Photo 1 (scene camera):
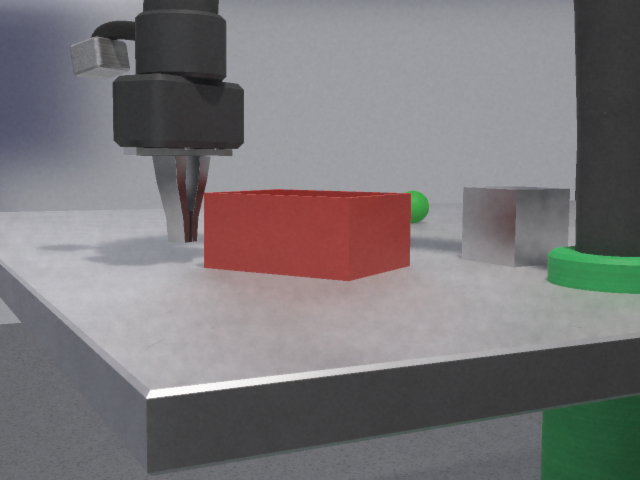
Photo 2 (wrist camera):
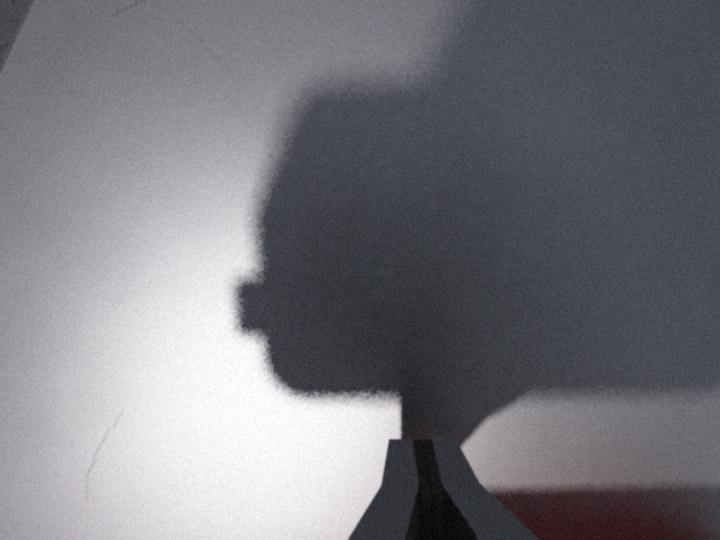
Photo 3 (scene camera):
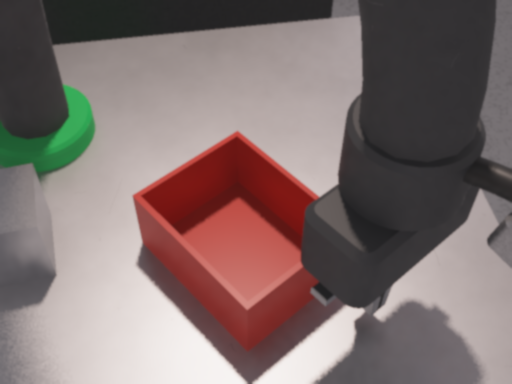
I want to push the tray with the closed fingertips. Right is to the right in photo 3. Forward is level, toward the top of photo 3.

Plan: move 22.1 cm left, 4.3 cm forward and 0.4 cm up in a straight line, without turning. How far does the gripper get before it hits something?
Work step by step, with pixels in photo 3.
Path of the gripper's tip: (369, 302) to (46, 244)
Height above the table: 1.6 cm to 2.0 cm
After 3.0 cm, a finger hits the tray at (302, 266).
Answer: About 3.0 cm
